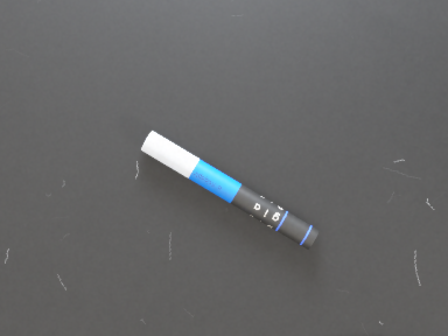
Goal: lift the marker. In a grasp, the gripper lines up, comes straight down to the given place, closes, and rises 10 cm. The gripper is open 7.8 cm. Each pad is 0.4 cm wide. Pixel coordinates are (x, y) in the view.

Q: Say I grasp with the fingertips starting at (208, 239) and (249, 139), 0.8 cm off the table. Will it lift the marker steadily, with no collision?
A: Yes
